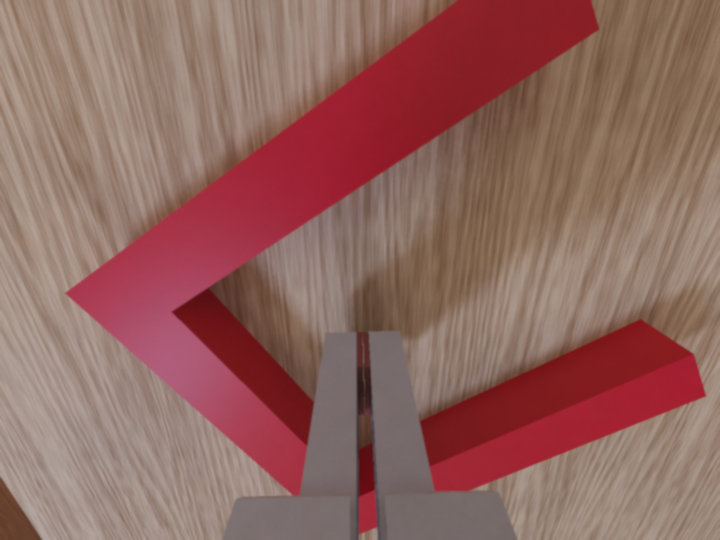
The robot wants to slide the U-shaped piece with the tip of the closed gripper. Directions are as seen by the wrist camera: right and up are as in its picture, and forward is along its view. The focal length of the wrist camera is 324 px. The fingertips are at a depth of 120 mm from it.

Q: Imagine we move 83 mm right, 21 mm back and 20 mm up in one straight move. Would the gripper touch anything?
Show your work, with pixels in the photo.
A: Path of the gripper's tip: [363, 354] to [636, 307]
Height above the table: 12 mm to 24 mm
Nothing is in the way.
Answer: No
